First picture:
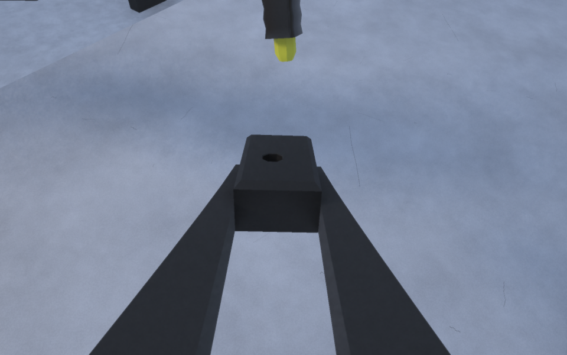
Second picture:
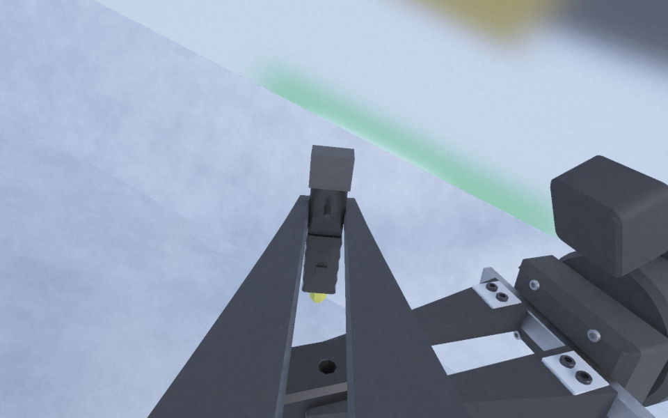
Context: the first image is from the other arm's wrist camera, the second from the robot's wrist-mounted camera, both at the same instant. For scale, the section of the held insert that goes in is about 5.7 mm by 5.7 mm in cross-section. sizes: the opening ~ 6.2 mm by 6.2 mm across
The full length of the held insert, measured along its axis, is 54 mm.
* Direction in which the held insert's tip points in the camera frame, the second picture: [-0.10, 0.84, 0.52]
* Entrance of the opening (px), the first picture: x=272, y=157
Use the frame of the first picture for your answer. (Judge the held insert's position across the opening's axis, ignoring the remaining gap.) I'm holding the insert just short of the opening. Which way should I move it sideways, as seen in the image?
Left.
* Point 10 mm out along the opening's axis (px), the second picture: x=328, y=345
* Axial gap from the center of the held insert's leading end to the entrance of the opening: 29.0 mm
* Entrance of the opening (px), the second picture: x=327, y=366
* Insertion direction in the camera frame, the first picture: [-0.03, 0.89, 0.46]
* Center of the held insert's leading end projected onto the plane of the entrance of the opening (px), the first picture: x=283, y=152
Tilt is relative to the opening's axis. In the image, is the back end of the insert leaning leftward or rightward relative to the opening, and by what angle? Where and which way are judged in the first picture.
Leftward, 6°
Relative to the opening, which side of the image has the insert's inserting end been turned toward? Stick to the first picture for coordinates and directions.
Right
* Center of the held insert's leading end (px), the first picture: x=286, y=60
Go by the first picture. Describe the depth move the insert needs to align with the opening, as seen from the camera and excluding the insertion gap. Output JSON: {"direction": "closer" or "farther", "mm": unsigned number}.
{"direction": "closer", "mm": 3.9}
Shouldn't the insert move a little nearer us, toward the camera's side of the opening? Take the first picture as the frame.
Yes
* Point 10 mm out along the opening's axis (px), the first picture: x=273, y=127
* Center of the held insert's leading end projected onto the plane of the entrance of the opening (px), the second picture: x=314, y=361
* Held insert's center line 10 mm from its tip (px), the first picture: x=283, y=22
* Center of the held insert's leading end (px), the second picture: x=317, y=298
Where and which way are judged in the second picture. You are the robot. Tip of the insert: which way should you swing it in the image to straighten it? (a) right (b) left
a
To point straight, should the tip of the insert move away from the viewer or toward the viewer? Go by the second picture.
toward
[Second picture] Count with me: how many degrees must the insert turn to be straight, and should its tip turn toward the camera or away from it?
6 degrees, toward the camera.
